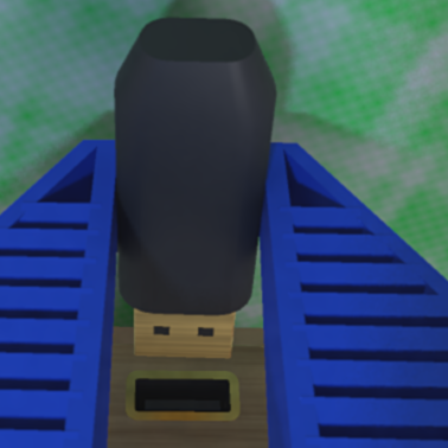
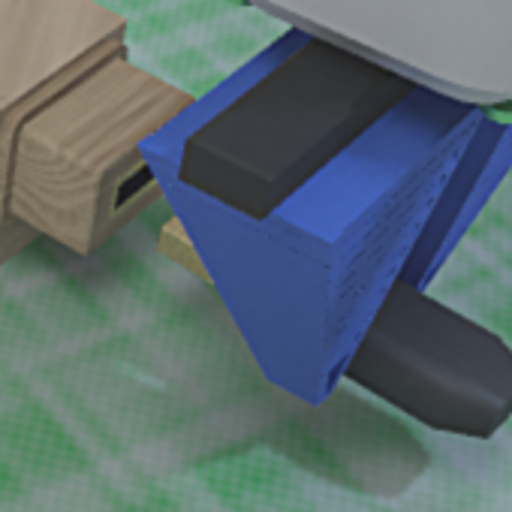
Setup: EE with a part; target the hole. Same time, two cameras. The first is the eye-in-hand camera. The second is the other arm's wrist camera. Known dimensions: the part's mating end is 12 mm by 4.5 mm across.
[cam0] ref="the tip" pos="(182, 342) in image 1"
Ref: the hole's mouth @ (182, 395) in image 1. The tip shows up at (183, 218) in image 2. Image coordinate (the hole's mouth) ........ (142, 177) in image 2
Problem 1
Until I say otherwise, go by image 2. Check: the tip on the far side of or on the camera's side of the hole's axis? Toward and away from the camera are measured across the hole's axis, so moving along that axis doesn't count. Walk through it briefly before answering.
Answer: Image 2: tip at (183, 218), hole at (142, 177)
Image 1: tip at (182, 342), hole at (182, 395)
Let g be the gap along the axis, d the offset away from image 2's camera, and s the offset downward in image 2
s ≈ 2.2 mm
In image 2 it looks 7.6 mm out along the axis: 0.93 g + 0.37 d = 7.6
In image 1 it looks -0.3 mm across the axis (right is positive): -0.77 d + 0.64 s = -0.3
Solving: g = 7.3 mm, d = 2.2 mm
Answer: far side
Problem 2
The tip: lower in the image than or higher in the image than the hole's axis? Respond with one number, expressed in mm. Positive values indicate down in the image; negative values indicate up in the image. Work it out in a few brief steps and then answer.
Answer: Tip at (183, 218), hole at (142, 177)
Gap along the axis ≈ 7.3 mm
Pushed straight in, it lands at (139, 194)
Its miss has a component of 16.3 px down in the image
Scale that way ≈ 7.39 px/mm
Offset = 16.3 / 7.39 = 2.2 mm
Answer: +2.2
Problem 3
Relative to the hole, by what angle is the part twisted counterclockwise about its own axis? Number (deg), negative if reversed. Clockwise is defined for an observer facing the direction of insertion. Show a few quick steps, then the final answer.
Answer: Across its tip, its midline runs from (180, 231) to (186, 205)
Matched to the hole, that would run from (180, 230) to (186, 206)
So it's rolled about 1° clockwise
Answer: -1
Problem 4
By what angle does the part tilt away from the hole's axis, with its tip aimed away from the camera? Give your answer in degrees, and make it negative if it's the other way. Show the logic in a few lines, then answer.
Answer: If it were straight, the part would be seen about 70° from end-on
It's seen about 71° from end-on
Its tail end leans 71 - 70 = 1° away from the camera, so its tip points towards the camera
Answer: -1
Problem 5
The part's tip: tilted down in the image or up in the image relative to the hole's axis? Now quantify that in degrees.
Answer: up, 1°
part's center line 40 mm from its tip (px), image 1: (194, 109)
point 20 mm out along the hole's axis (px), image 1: (186, 304)
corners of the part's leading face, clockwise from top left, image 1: (135, 325), (229, 328), (231, 359), (133, 356)
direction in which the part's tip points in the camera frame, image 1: [0.00, 0.74, 0.67]
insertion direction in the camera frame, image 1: [0.01, 0.73, 0.69]
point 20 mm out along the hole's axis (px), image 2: (267, 245)
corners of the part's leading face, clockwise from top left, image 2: (161, 226), (211, 186), (204, 211), (154, 251)
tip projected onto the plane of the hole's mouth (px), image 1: (181, 373)
